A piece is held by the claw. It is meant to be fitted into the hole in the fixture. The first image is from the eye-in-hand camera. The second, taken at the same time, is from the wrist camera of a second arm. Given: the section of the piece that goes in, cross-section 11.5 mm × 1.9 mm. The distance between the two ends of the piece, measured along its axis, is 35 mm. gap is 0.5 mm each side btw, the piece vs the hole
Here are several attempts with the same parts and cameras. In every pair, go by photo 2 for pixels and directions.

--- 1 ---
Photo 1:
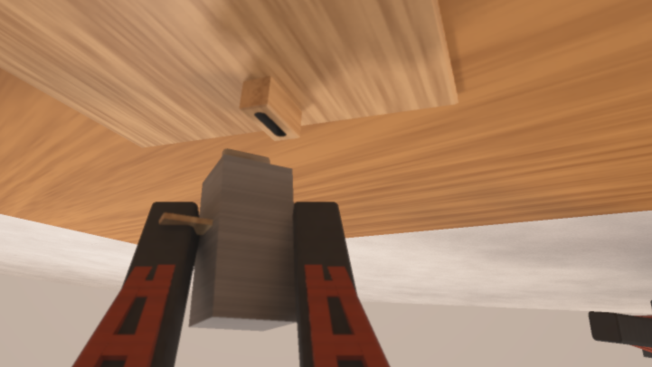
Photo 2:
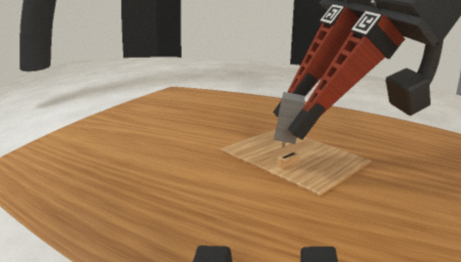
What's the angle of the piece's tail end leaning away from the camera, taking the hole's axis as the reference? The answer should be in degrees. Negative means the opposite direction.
-3

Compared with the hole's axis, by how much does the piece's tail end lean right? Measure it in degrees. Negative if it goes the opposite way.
8

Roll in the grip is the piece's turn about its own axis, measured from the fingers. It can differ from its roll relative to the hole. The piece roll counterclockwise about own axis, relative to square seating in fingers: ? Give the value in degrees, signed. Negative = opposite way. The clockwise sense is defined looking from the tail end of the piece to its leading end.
-24

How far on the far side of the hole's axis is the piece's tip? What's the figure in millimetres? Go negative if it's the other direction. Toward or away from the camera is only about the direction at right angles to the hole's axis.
3.4
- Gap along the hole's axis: 6.7 mm

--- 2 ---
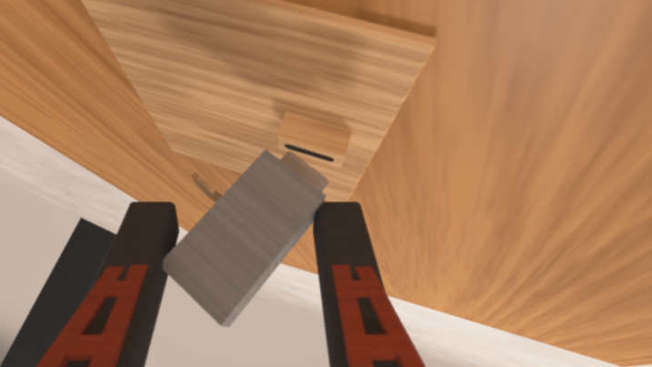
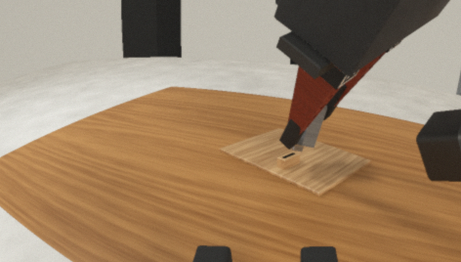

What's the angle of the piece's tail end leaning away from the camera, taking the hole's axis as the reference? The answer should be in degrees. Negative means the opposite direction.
16

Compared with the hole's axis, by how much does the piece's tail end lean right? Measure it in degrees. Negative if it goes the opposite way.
14

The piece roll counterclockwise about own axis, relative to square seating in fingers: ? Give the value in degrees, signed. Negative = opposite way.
0

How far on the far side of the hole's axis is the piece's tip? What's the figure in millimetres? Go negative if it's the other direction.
-5.4
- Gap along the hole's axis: 6.1 mm
